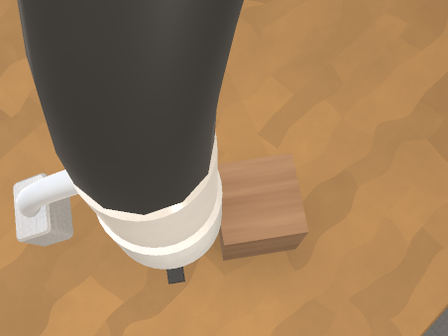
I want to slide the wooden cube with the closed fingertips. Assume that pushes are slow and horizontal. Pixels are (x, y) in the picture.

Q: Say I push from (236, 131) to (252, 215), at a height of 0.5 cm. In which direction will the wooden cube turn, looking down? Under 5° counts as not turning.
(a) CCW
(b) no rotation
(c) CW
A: b
